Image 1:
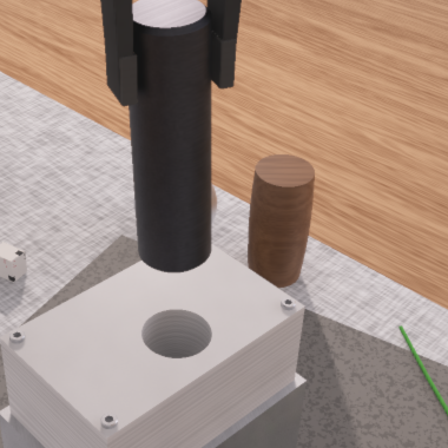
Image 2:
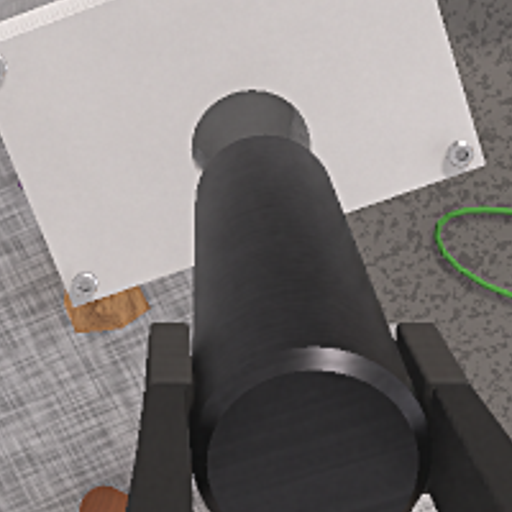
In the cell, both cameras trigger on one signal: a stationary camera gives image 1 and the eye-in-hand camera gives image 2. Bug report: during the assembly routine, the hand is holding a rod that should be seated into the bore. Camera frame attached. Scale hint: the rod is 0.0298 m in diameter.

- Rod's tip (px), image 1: (174,252)
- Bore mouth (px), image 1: (176,333)
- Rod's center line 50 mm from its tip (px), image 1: (171,148)
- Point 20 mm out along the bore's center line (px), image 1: (177,298)
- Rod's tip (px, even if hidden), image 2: (263,198)
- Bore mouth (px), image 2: (251,148)
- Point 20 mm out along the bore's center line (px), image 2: (258,170)
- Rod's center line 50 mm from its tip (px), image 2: (280,289)
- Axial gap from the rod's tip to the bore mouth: 45 mm
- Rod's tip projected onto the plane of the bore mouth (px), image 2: (246,144)
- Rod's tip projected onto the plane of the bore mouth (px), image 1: (173,332)

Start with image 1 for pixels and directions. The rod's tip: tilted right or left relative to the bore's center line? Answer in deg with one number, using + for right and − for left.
+2.3

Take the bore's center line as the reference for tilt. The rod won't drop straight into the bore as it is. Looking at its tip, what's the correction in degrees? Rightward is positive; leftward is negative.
-2.3°

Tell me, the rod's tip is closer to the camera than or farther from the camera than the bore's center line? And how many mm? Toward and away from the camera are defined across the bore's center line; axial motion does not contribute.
0 mm

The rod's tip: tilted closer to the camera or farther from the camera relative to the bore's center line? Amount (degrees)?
Farther, 0.9 degrees

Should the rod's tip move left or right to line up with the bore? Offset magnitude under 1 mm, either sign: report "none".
Right

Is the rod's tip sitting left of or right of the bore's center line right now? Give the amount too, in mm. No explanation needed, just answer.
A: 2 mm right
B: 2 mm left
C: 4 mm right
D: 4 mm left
B

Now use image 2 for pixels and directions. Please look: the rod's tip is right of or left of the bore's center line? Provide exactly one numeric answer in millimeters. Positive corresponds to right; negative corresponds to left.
-1

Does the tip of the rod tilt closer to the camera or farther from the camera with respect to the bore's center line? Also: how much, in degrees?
Farther, 0.8 degrees
